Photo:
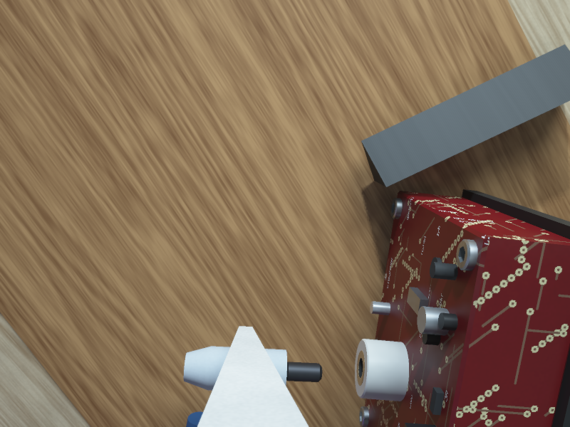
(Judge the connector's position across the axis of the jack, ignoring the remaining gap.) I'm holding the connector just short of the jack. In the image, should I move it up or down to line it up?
up
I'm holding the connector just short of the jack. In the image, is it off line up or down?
down
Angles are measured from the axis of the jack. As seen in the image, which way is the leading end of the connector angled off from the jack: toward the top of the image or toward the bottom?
top
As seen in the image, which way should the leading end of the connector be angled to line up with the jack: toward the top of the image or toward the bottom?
bottom
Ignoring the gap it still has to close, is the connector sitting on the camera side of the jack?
No
